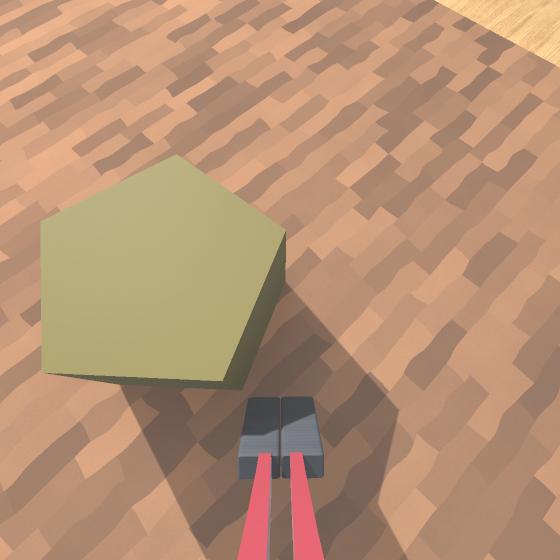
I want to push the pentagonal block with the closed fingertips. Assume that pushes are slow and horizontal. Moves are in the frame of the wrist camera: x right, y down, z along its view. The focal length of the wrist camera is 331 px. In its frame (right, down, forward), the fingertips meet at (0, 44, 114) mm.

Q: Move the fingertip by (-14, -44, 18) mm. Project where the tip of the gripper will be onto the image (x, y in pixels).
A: (245, 277)

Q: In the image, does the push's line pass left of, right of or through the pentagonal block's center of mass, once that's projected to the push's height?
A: Right of it

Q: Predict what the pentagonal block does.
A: It slides, and turns counterclockwise by about 20° (seen from above).
